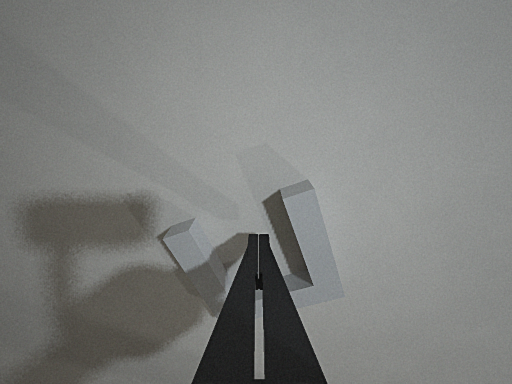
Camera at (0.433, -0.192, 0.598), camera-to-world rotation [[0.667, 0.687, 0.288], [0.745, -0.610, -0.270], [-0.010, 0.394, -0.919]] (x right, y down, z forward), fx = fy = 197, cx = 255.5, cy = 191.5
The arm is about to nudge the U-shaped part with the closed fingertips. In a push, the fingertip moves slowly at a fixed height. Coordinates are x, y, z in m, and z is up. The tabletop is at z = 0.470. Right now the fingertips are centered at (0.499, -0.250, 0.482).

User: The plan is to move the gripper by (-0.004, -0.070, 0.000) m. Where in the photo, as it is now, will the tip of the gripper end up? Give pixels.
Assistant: (190, 285)

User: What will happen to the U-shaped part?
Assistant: It slides, and turns counterclockwise by about 15° (seen from above).
